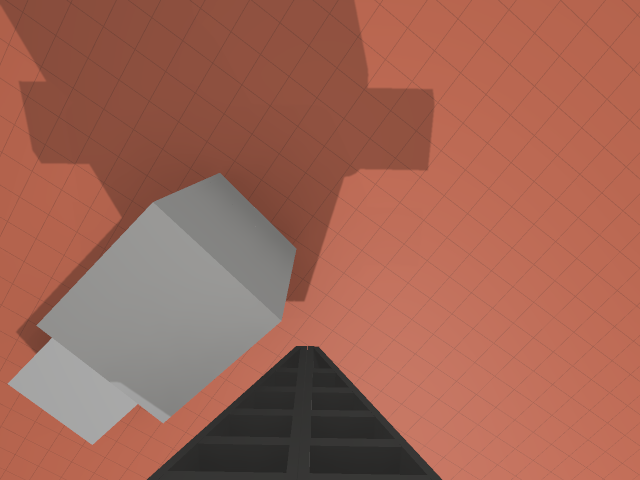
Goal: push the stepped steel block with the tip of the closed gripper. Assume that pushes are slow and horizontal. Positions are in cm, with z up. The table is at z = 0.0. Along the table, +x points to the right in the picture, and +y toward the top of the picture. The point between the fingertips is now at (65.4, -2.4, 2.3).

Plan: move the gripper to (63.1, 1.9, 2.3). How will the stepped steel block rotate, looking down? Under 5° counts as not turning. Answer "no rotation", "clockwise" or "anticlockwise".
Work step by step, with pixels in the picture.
The push goes from (307, 358) to (239, 249).
In the picture, it goes mostly up.
The center of mass is at (166, 305).
The push's line passes right of the center of mass.
Pushing up, right of the center of mass, turns it counterclockwise.
Answer: anticlockwise
